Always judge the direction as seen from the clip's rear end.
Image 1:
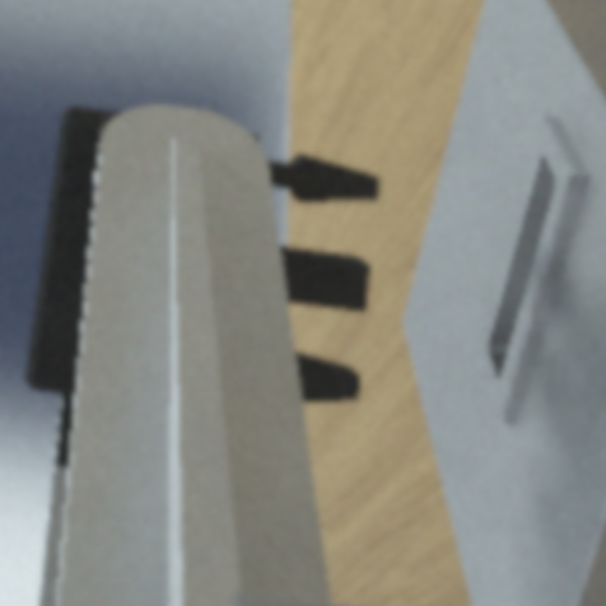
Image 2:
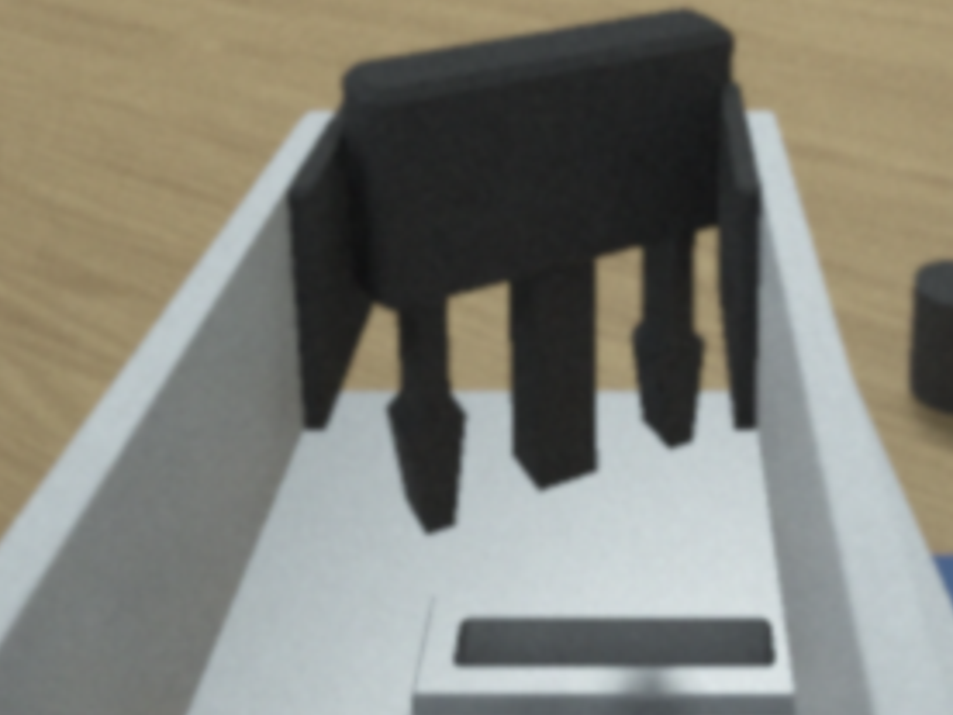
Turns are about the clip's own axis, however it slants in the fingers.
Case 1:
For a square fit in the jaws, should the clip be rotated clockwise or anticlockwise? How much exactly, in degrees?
clockwise, 29.1 degrees
